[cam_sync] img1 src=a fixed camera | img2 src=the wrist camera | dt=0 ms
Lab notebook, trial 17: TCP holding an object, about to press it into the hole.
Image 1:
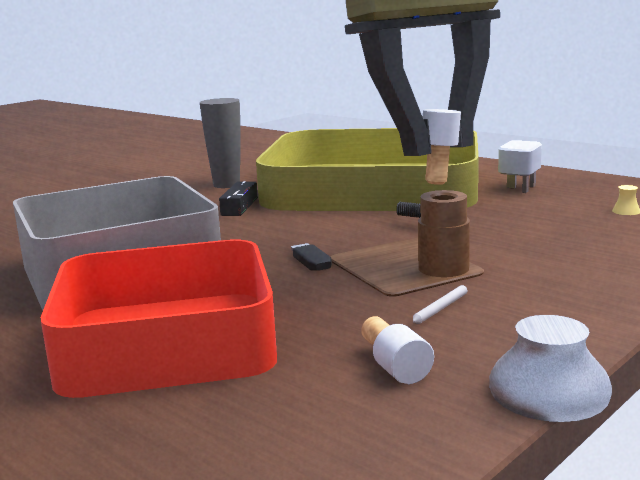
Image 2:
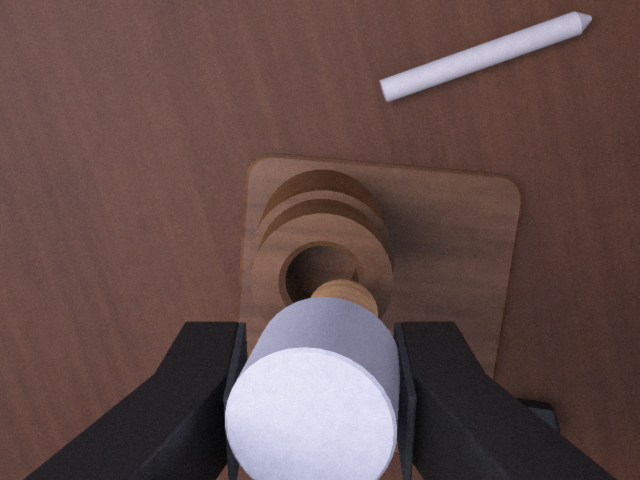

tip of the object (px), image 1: x=435, y=183
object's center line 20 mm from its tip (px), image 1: x=438, y=153
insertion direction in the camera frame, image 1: [0.05, 0.95, 0.32]
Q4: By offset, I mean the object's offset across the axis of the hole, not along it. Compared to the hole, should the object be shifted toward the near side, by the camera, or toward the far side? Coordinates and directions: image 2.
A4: Toward the near side, 3 mm.
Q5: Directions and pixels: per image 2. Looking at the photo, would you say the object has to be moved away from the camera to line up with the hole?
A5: No
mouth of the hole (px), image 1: x=443, y=196
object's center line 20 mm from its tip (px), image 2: x=332, y=348
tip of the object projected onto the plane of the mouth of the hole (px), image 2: x=342, y=295
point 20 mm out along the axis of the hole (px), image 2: x=321, y=313
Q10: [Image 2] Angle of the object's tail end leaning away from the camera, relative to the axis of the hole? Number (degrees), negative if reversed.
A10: 1.1
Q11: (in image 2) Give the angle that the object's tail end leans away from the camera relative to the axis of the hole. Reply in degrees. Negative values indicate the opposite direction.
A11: 1.1
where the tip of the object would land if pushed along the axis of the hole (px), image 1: x=435, y=196
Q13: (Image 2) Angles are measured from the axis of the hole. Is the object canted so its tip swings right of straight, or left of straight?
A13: Right
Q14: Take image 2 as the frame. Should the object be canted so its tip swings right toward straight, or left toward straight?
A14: Left
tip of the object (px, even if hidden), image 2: x=343, y=309
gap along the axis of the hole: 9 mm
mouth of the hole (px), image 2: x=321, y=283
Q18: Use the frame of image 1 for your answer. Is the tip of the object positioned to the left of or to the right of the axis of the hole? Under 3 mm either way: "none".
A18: left
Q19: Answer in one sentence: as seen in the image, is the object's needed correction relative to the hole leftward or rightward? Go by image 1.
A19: Its needed correction is rightward.
